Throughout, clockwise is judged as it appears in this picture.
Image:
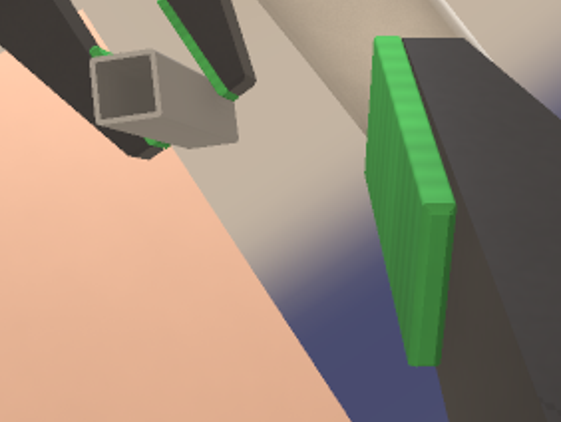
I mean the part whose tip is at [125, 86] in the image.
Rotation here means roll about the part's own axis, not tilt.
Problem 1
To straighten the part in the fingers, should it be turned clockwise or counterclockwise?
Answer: Counterclockwise
